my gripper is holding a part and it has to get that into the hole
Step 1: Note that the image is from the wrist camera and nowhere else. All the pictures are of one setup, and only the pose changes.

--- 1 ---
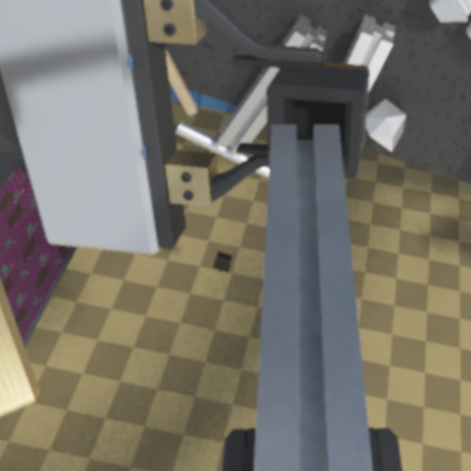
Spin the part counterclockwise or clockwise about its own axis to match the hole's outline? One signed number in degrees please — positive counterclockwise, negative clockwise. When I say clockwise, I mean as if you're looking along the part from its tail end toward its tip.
0
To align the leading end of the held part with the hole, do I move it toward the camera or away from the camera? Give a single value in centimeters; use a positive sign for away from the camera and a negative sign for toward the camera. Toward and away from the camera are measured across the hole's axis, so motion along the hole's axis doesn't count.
0.00
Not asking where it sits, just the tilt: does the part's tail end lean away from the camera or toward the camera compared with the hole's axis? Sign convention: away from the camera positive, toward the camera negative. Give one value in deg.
7
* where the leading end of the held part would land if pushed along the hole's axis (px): (312, 132)

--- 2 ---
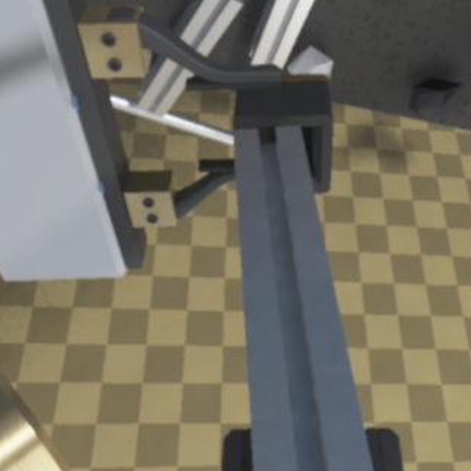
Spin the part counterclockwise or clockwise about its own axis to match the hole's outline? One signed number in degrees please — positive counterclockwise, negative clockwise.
0
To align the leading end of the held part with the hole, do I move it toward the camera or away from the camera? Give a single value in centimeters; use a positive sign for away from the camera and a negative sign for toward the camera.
0.56
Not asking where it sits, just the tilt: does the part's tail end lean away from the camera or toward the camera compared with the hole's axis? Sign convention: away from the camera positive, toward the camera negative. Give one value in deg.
0
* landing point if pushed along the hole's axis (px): (268, 142)

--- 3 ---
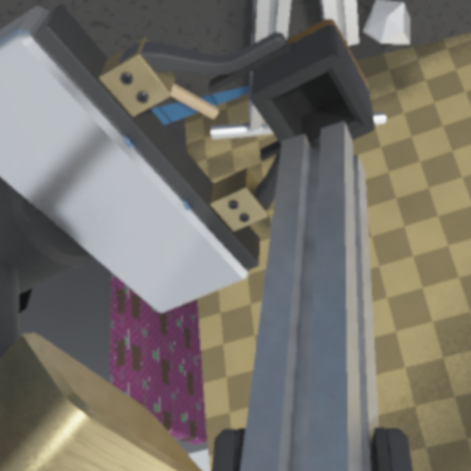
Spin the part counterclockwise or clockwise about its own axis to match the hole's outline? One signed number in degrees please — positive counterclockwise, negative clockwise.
7
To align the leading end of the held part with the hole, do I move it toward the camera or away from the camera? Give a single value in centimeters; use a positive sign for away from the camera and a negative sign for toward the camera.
-0.54
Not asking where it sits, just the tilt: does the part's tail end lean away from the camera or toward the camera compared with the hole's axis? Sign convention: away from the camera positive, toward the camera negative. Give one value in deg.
-1
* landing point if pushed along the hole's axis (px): (322, 127)

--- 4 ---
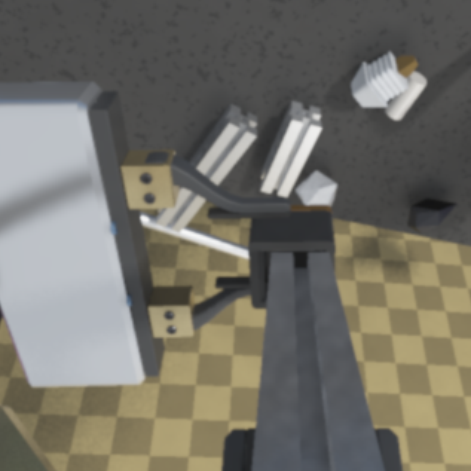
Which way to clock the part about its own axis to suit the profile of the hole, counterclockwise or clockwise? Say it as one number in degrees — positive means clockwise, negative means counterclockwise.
-1
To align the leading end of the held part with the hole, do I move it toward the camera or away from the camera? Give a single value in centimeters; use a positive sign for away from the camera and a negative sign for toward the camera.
0.62
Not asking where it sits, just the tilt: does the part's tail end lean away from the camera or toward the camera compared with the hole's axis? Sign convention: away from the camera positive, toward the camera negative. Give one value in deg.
-19
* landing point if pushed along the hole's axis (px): (299, 263)

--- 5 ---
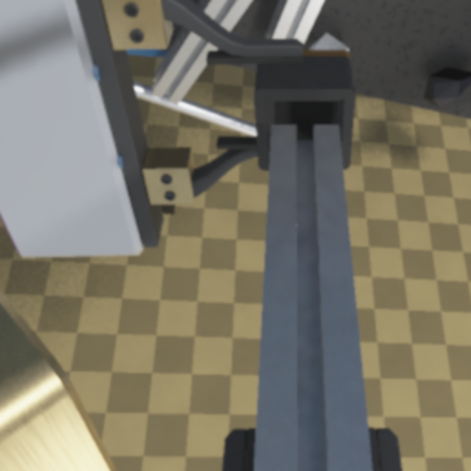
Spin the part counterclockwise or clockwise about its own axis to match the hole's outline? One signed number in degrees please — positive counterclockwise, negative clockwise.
0
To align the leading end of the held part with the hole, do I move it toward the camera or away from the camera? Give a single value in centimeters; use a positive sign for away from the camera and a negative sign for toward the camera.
0.00
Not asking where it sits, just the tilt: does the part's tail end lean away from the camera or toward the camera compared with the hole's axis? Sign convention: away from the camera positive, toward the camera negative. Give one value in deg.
0
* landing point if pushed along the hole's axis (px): (304, 132)
